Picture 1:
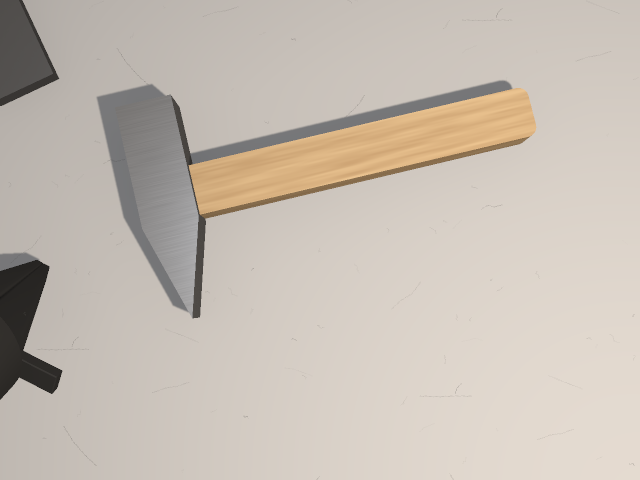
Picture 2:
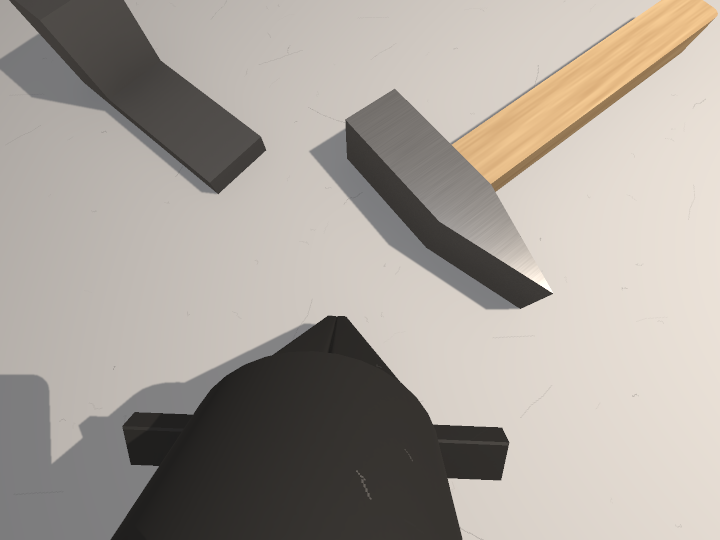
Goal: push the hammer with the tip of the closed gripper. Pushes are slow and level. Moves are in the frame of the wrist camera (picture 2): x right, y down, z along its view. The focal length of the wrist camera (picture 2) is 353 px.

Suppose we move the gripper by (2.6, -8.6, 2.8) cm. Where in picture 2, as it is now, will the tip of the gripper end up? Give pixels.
(391, 152)

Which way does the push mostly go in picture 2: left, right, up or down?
up

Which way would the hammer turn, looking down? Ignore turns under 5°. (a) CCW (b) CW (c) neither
b

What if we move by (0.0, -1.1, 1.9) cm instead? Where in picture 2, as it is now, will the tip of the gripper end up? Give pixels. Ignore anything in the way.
(339, 297)

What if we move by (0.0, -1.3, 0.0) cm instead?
(336, 295)

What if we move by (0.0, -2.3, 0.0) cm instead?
(336, 274)

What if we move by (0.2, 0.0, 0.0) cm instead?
(342, 326)

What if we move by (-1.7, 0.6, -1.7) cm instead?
(290, 348)

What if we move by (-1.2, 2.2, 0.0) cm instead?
(309, 376)
